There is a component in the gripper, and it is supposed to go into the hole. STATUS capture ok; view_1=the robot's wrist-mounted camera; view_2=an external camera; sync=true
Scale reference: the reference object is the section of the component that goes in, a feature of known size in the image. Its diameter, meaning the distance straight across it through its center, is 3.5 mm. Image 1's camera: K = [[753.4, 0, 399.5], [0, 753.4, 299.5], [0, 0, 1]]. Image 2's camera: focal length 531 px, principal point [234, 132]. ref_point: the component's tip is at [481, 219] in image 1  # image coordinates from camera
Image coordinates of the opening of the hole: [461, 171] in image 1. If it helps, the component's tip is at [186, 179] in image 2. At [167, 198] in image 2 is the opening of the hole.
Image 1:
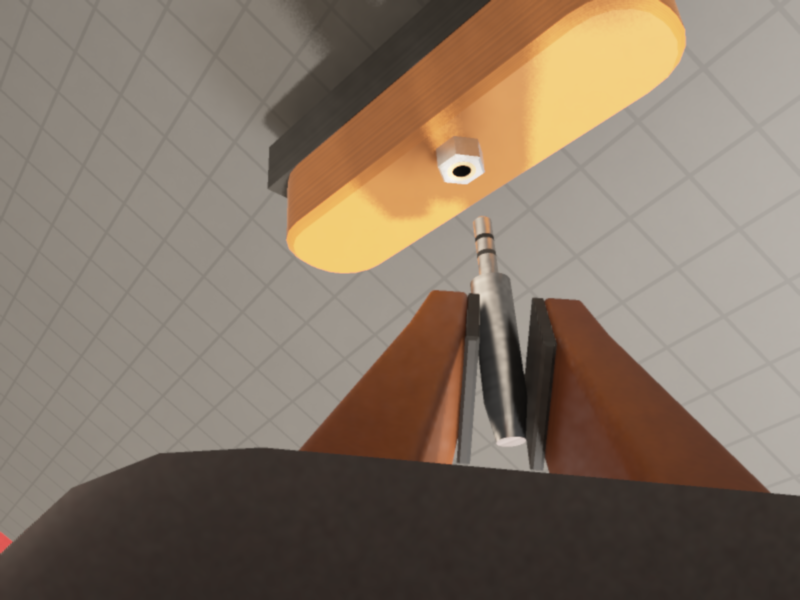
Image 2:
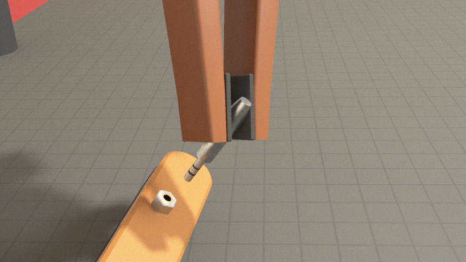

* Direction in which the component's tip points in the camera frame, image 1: [-0.05, -0.87, 0.49]
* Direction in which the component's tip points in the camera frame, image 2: [-0.54, 0.70, 0.48]
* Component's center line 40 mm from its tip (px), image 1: [508, 418]

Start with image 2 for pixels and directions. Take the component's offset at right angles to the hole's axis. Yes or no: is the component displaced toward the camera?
No

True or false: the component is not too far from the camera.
False
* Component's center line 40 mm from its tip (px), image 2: [240, 109]

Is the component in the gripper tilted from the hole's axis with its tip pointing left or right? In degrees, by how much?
0°
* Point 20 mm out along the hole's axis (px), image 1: [471, 256]
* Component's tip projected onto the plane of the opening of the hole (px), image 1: [475, 170]
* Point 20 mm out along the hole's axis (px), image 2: [191, 165]

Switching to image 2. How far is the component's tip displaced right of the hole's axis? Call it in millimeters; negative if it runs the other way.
1.8
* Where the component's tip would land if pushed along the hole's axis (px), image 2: [172, 198]
